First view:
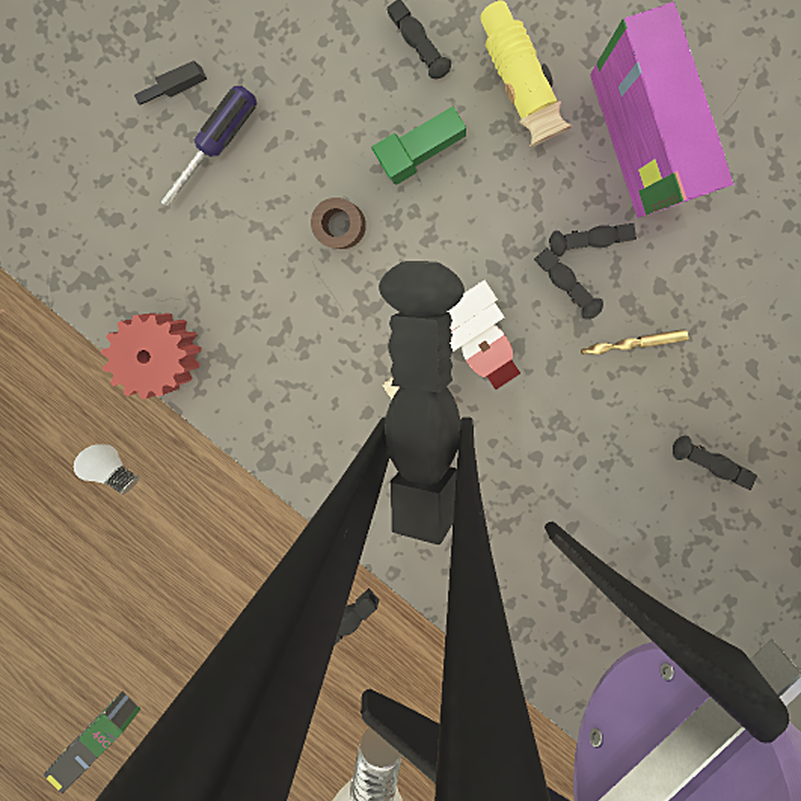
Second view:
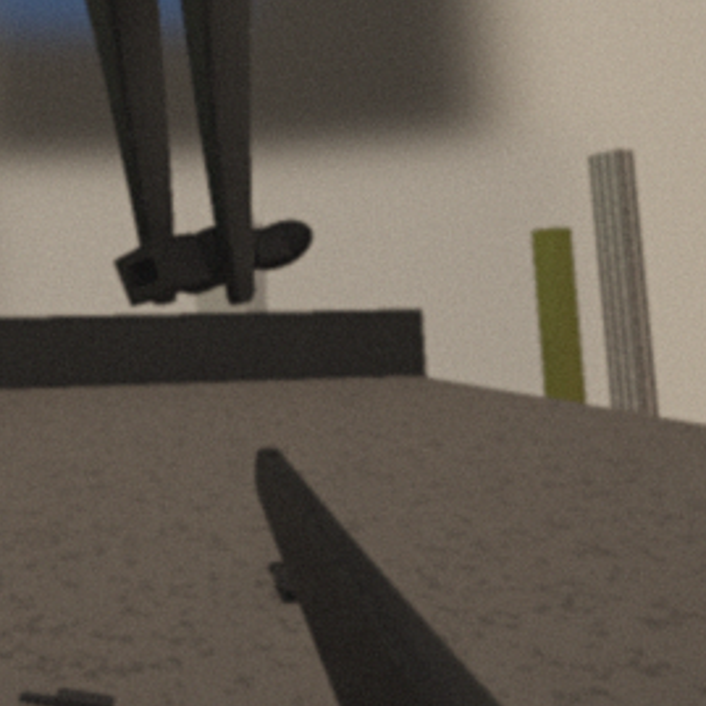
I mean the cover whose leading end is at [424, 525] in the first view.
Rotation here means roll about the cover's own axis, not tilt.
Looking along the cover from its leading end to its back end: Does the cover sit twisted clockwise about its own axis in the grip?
no

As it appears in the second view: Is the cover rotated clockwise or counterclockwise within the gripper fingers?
counterclockwise

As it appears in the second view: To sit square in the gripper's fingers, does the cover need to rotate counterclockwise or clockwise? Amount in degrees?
clockwise, 20°
